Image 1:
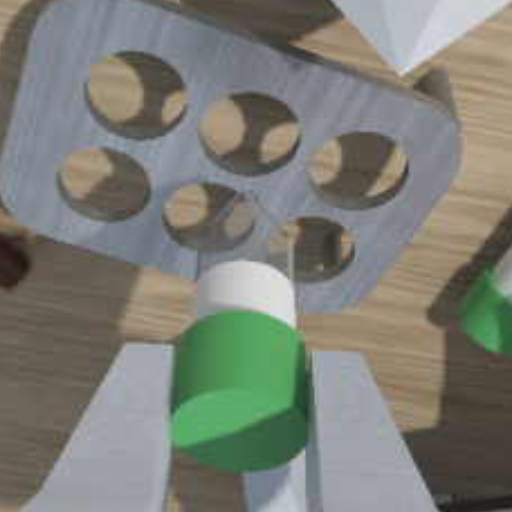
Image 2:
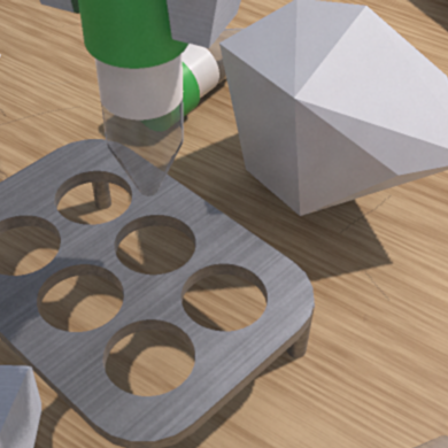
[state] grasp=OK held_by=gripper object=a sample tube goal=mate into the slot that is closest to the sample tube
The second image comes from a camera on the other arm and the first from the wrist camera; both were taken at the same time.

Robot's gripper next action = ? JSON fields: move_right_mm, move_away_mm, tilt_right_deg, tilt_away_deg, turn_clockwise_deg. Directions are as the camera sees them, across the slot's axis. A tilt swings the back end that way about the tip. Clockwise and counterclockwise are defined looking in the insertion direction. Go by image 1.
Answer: {"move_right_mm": 0.0, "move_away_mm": -0.8, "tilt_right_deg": 0, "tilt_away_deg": 0, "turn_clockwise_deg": 0}
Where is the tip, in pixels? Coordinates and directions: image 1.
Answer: [246, 198]
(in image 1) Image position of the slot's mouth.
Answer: [249, 136]
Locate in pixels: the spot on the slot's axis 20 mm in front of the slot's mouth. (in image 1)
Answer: [246, 199]
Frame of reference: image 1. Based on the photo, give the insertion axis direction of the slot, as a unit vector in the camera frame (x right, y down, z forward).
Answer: [0.07, -0.69, 0.72]
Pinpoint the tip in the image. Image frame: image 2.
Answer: [148, 189]
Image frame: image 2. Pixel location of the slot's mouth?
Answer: [155, 243]
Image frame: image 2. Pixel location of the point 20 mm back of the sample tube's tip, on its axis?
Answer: [143, 116]
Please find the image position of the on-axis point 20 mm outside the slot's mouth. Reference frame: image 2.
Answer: [150, 182]
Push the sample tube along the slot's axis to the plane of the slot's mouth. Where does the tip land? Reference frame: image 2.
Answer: [153, 245]
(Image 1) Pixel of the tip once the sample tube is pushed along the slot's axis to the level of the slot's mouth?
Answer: [249, 139]
